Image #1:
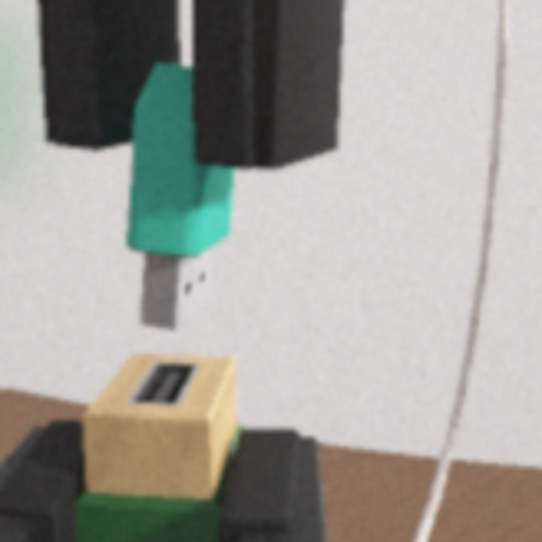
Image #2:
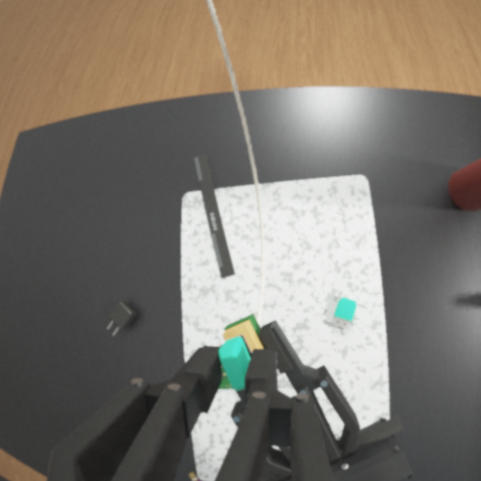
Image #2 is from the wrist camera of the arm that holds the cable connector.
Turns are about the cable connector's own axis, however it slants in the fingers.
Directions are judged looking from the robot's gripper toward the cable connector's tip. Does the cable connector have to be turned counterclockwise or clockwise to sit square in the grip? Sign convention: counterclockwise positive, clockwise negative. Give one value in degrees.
-21.6

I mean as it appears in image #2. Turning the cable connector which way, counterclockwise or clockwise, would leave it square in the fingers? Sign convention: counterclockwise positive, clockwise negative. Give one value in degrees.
-21.6

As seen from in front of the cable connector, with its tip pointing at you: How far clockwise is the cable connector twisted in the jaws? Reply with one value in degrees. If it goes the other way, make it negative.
21.6

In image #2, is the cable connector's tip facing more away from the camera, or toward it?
away

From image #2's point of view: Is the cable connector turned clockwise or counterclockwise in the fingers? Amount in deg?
21.6 deg counterclockwise
